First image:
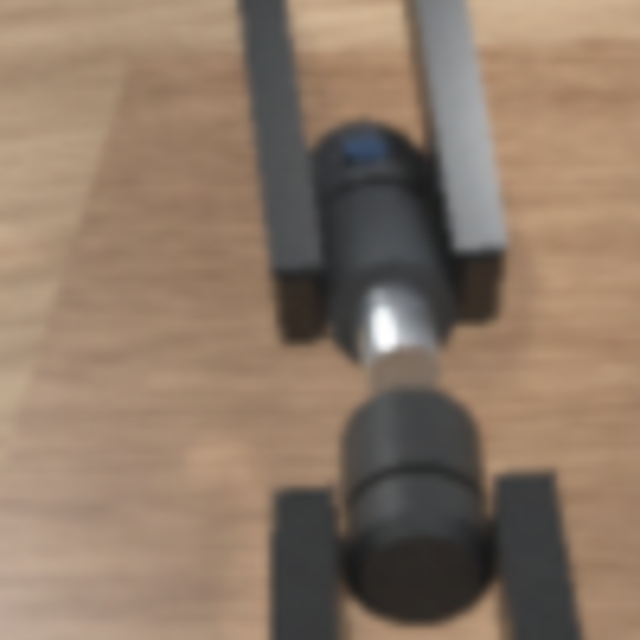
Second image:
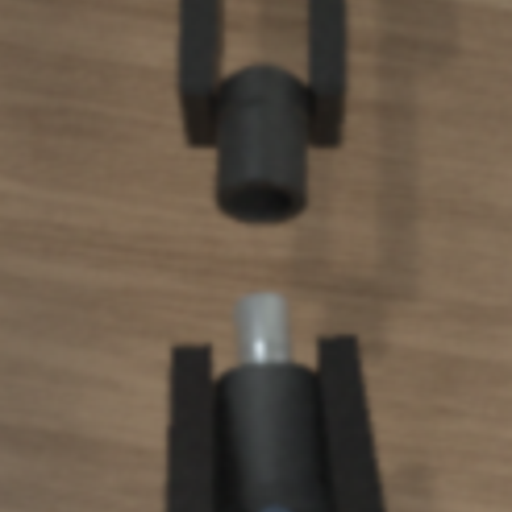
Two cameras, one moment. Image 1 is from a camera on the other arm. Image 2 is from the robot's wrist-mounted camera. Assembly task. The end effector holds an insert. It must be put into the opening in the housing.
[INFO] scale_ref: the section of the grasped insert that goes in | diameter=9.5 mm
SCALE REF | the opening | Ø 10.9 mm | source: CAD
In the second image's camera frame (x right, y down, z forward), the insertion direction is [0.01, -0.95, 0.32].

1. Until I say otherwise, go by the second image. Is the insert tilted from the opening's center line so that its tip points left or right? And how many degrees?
left, 4 deg
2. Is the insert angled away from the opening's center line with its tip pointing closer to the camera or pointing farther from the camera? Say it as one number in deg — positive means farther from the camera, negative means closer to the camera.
-1
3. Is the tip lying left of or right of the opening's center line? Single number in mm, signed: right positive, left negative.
0.3
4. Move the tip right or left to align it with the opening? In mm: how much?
left, 0.3 mm
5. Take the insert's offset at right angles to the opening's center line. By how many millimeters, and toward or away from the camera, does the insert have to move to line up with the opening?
2.6 mm toward the camera.
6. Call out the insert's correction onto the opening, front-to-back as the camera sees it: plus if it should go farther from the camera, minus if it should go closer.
-2.6 mm
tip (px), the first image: (404, 375)
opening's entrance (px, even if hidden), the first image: (410, 443)
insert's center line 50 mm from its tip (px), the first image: (364, 185)
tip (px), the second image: (261, 304)
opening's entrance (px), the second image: (261, 204)
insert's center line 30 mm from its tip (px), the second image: (272, 475)
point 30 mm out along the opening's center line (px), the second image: (258, 366)
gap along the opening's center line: 17.6 mm
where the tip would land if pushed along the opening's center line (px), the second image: (262, 211)
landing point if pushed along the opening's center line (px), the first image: (410, 462)
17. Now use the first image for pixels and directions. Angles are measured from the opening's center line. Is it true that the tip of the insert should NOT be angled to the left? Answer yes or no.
no
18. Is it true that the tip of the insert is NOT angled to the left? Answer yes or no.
yes
